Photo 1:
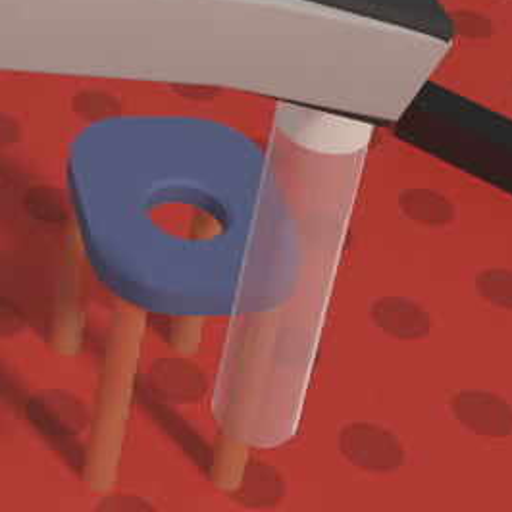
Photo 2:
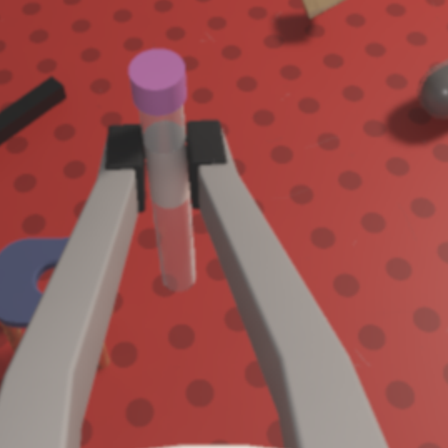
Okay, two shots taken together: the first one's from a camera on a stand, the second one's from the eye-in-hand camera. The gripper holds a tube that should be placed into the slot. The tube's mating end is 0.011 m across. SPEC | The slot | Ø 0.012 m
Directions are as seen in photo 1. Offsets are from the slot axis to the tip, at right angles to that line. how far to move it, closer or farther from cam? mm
farther, 39.8 mm
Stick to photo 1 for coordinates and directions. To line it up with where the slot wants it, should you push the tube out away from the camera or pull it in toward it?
Push out
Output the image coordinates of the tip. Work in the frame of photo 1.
(253, 417)
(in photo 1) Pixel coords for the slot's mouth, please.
(187, 208)
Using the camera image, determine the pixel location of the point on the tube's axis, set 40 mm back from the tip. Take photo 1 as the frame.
(308, 182)
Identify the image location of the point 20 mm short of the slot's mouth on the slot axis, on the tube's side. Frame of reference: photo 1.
(208, 103)
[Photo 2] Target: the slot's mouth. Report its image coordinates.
(52, 277)
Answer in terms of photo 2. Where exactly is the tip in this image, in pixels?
(179, 277)
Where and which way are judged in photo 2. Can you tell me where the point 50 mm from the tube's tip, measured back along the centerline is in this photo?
(169, 190)
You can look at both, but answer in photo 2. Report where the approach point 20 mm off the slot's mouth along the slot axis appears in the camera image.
(42, 246)
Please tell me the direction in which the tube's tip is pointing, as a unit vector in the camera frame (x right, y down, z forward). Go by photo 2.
[0.06, 0.66, 0.75]
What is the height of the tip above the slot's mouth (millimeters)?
2.3 mm
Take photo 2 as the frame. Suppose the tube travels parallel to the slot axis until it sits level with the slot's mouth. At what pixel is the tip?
(179, 281)
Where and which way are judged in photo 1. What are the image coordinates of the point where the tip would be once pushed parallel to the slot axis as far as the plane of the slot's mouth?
(250, 430)
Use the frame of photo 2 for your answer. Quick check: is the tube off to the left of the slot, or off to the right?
It's off to the right.
